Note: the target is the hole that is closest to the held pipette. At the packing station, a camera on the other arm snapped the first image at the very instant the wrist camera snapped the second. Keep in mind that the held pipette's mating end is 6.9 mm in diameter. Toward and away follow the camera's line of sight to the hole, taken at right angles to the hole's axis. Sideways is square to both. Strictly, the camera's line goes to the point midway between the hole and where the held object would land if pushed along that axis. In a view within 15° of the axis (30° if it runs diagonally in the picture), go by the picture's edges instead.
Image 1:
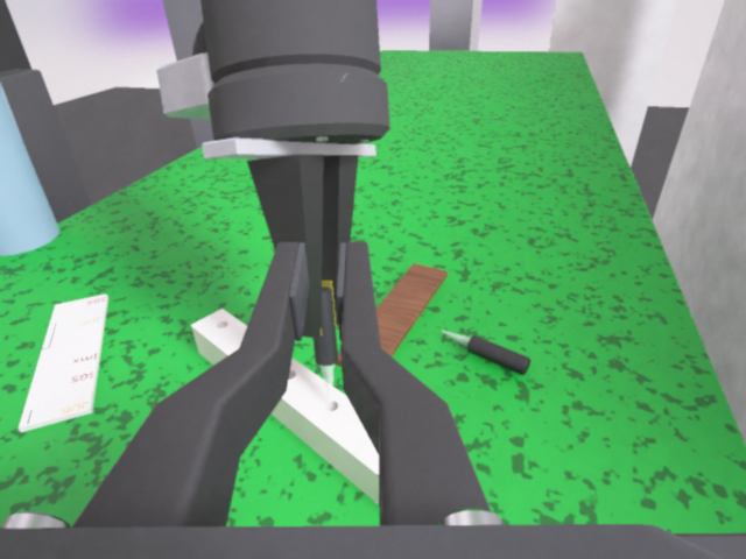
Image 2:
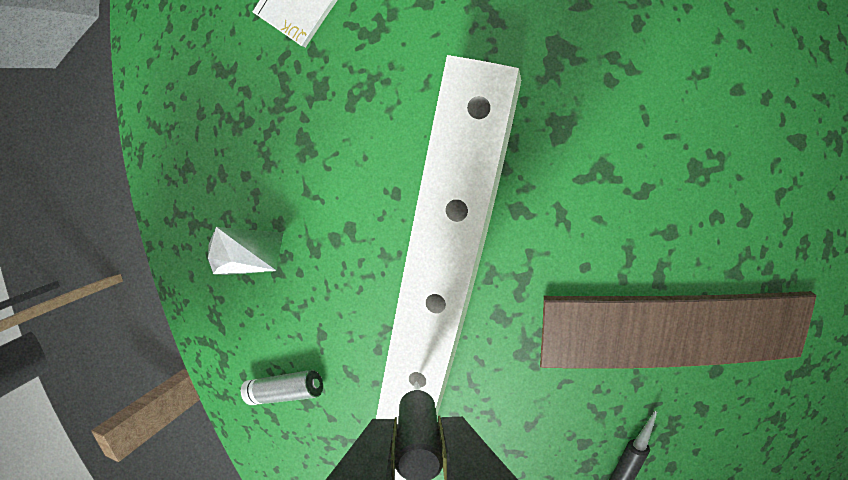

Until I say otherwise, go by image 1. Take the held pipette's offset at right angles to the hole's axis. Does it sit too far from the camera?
Yes.
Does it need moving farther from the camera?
No.
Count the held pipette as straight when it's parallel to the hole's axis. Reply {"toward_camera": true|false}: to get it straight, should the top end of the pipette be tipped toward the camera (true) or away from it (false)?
{"toward_camera": true}
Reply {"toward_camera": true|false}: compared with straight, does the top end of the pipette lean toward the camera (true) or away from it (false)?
{"toward_camera": false}
